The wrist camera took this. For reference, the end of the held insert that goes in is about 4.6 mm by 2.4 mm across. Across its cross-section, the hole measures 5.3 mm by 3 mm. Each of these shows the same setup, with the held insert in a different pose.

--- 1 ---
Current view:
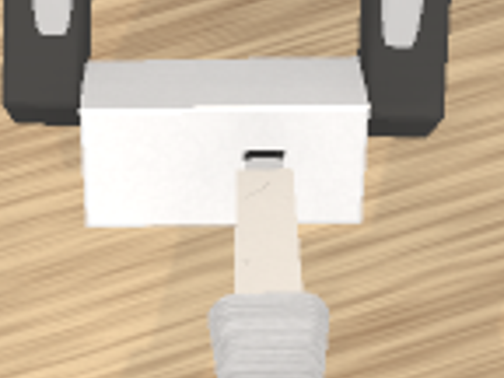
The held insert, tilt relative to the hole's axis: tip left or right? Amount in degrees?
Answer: Right, 1°
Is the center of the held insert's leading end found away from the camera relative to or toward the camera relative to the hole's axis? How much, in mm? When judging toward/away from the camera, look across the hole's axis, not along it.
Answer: 0 mm
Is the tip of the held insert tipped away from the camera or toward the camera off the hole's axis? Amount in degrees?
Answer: 0°
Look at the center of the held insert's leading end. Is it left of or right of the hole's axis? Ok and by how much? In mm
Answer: 0 mm
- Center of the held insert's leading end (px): x=263, y=162
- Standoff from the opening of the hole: 1 mm

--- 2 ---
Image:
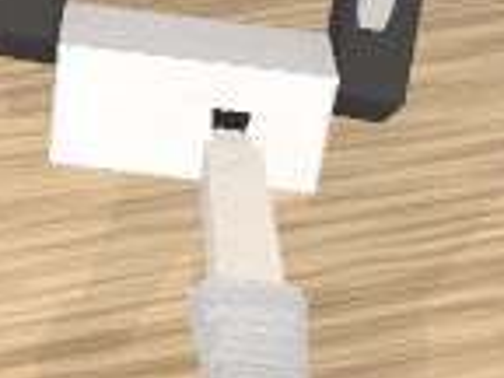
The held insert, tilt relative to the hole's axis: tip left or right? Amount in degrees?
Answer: Left, 1°
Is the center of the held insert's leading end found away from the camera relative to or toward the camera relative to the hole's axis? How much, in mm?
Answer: Toward, 2 mm
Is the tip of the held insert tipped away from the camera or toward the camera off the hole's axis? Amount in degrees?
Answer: Toward, 3°
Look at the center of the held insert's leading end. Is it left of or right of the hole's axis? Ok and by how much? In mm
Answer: 0 mm
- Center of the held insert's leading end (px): x=227, y=134
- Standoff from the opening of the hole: 9 mm

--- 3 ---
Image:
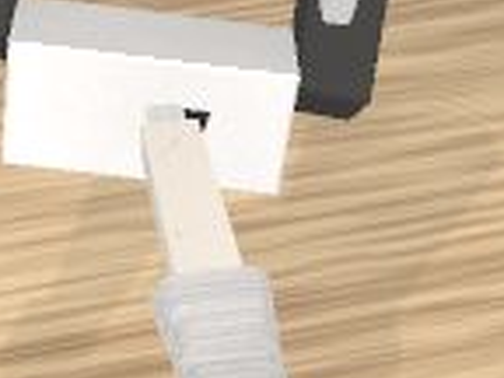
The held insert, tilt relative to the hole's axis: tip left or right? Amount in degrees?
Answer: Left, 8°
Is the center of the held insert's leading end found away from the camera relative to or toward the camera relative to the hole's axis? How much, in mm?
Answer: Toward, 3 mm
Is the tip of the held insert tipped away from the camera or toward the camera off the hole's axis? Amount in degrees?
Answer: Toward, 6°
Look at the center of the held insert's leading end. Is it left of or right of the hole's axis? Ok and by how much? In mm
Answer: Left, 3 mm
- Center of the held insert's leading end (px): x=161, y=109
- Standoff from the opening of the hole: 3 mm
